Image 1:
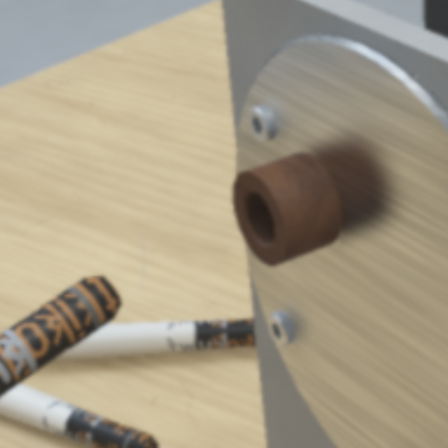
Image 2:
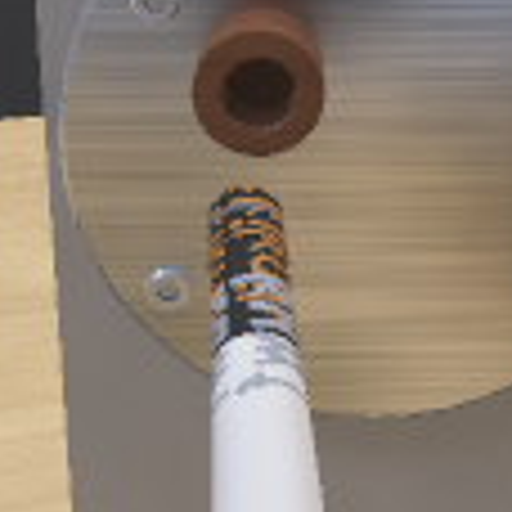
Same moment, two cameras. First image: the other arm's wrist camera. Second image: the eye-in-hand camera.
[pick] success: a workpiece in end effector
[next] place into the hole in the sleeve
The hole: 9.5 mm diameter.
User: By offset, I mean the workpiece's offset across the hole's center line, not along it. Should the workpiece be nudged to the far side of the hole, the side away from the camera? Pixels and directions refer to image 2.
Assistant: No
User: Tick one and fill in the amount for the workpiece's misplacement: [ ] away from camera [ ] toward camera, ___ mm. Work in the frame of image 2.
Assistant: Away from camera, 3.7 mm
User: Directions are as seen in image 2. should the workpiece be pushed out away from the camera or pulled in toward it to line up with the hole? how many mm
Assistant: pulled in toward the camera, 3.7 mm
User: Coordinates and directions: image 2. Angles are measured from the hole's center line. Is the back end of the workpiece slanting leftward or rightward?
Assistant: It slants rightward.
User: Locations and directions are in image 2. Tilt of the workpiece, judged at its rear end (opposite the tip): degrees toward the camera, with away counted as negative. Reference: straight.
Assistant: -12°
